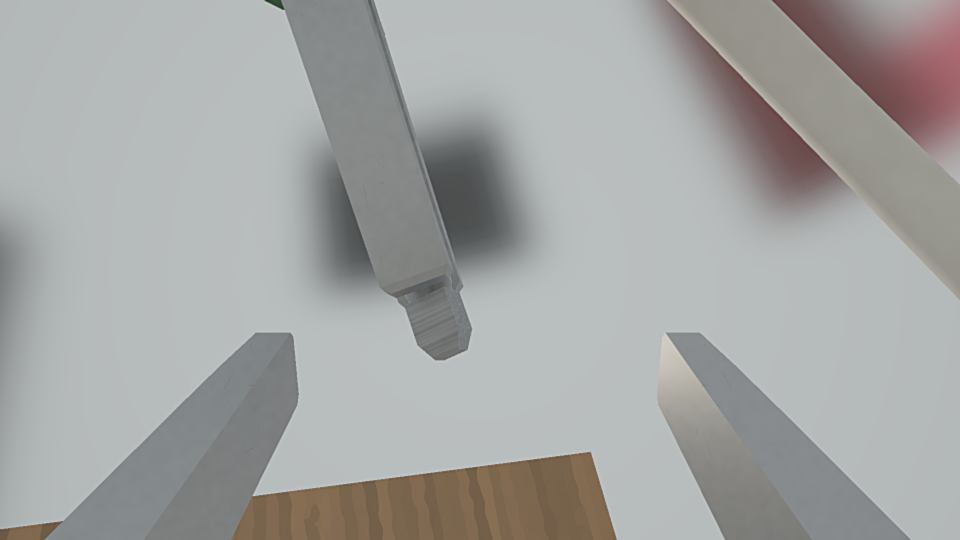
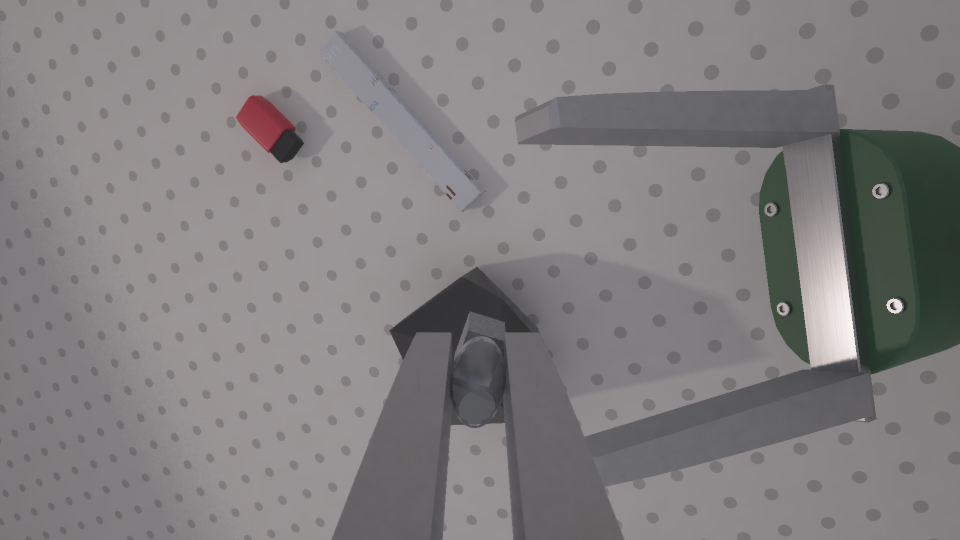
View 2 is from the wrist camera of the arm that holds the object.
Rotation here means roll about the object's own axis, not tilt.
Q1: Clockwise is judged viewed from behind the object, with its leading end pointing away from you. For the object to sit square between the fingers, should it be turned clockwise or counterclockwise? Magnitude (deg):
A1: counterclockwise, 18 deg
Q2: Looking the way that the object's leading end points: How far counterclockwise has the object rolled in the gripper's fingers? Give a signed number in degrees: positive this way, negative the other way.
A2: -18
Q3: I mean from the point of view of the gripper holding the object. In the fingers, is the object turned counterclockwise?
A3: no
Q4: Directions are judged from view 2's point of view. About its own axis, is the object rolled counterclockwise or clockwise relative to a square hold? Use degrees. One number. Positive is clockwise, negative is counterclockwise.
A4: 18
